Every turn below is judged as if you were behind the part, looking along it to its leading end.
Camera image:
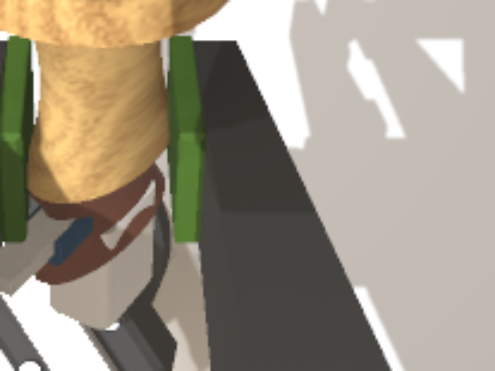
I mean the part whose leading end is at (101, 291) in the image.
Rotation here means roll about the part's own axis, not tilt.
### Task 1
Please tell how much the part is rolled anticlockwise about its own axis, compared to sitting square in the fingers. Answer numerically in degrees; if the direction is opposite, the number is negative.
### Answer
-31

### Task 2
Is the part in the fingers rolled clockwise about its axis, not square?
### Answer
Yes
